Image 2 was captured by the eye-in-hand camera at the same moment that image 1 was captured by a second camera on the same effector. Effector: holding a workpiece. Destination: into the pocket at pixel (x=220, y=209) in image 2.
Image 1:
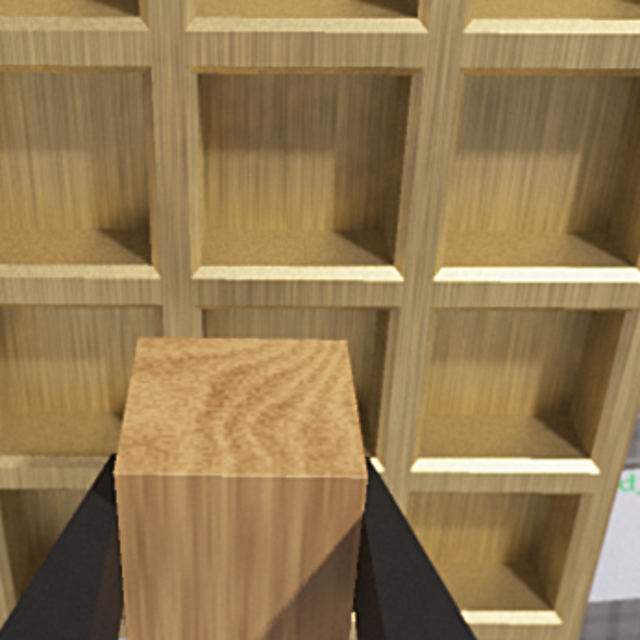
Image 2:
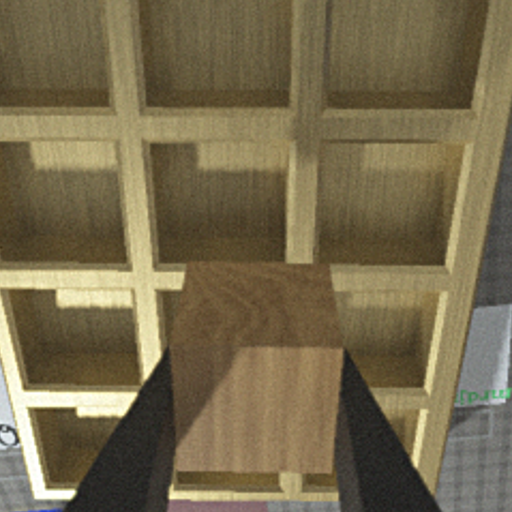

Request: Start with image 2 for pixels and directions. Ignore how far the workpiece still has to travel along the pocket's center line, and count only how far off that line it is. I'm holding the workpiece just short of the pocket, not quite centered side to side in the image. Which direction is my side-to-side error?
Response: Rightward.
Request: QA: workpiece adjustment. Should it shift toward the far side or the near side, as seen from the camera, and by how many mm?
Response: Near side, 15 mm
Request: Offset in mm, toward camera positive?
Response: -15 mm
